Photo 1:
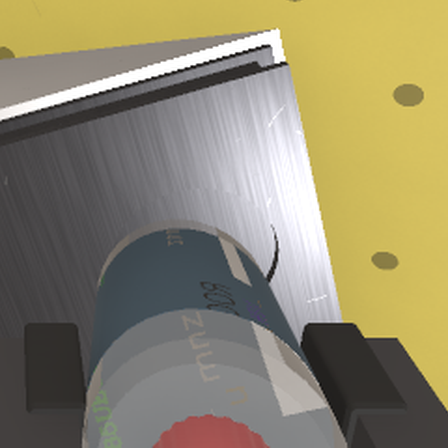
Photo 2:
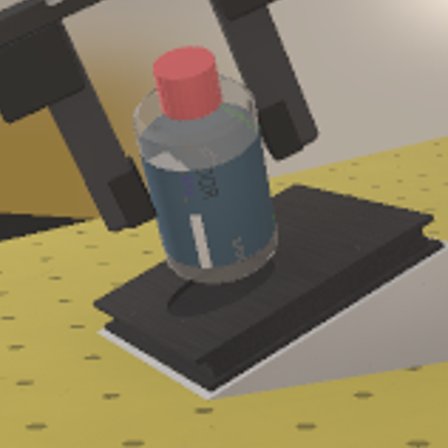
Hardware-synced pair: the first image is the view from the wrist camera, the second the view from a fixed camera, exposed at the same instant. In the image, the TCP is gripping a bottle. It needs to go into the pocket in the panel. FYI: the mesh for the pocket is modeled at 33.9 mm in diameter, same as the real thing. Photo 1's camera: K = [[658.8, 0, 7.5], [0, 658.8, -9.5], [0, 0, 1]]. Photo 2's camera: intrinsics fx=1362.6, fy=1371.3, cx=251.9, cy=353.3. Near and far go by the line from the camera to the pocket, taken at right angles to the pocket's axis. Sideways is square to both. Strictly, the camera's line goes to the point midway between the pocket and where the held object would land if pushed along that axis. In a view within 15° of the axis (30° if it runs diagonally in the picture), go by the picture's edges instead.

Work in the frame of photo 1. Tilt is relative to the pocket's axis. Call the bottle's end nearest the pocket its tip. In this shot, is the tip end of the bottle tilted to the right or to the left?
It's tilted to the right.
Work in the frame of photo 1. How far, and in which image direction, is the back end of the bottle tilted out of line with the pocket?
3° to the left
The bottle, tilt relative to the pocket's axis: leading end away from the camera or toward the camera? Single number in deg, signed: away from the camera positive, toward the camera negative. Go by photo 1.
21
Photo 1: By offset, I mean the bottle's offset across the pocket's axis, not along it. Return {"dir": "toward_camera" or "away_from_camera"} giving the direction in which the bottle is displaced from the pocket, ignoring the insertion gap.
{"dir": "away_from_camera"}
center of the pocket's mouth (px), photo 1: (194, 260)
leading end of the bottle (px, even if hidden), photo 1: (181, 299)
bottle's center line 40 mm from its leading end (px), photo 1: (206, 435)
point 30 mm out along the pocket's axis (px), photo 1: (245, 392)
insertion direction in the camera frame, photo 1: [0.00, -0.31, 0.95]
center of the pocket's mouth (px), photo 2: (220, 285)
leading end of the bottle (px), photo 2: (222, 251)
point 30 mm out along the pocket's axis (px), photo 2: (177, 191)
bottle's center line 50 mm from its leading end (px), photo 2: (191, 99)
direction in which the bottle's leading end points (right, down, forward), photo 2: [0.15, 0.74, 0.66]
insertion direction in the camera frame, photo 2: [0.39, 0.84, 0.39]
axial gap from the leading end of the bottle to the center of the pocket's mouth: 8.0 mm
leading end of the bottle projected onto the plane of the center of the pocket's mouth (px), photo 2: (233, 275)
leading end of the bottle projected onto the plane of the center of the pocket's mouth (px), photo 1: (171, 270)
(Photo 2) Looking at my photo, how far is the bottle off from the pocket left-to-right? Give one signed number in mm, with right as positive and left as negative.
+4.4 mm
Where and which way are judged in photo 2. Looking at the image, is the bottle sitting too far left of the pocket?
No
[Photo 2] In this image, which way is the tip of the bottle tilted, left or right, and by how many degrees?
Left, 10 degrees
